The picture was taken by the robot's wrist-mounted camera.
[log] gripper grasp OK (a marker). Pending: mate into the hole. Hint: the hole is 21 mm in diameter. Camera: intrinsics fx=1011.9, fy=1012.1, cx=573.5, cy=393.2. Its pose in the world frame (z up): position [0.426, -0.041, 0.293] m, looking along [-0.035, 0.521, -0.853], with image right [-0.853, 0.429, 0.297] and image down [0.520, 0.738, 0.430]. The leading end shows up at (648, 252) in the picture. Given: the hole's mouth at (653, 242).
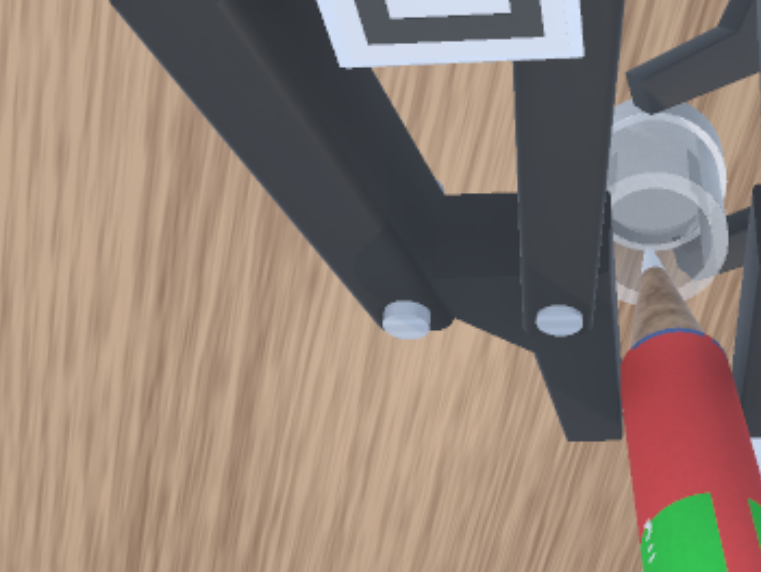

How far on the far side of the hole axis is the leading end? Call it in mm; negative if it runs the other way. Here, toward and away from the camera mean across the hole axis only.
-12.4
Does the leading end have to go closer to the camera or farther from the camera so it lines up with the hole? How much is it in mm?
Farther, 12.4 mm
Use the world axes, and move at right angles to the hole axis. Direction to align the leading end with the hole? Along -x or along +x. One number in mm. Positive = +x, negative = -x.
+3.8
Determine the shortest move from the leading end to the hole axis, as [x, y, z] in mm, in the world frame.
[3.8, 11.8, -1.0]
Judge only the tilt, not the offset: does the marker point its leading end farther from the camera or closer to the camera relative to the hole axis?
Closer
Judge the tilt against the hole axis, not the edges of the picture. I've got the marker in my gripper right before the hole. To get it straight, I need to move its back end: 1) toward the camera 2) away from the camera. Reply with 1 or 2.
1
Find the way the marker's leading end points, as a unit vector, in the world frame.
[-0.30, -0.04, -0.95]
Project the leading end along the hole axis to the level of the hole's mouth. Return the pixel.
(648, 177)
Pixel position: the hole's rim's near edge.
(653, 188)
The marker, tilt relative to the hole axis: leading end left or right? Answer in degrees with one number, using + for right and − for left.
-5
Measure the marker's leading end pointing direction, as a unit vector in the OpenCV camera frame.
[-0.04, -0.59, 0.80]
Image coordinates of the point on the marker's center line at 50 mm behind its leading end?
(693, 470)
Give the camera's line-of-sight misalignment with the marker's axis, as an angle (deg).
29°
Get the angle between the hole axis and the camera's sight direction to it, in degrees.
26°
